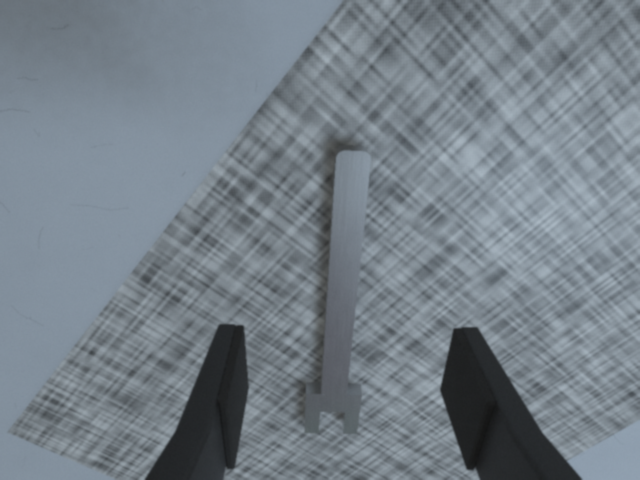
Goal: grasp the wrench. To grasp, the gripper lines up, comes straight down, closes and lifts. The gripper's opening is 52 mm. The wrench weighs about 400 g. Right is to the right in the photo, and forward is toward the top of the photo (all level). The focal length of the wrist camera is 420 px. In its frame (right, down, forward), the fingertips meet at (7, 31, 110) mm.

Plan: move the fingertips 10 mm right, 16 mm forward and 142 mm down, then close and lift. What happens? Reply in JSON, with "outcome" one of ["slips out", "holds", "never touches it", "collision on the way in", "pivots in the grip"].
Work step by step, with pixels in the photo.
Open fingertips: (299, 146) and (395, 148)
Their height above the table: 3 mm
Way in: clear.
The fingers overlap it by 8 mm from their tips.
Width at the pads: 17 mm
Once gripped, the pads press on it head-on.
Weight: about 400 g
Center of mass: (338, 326), 118 mm horizontally from the middle of where it's gripped
That's more twist than the pads can resist.
Answer: {"outcome": "pivots in the grip"}
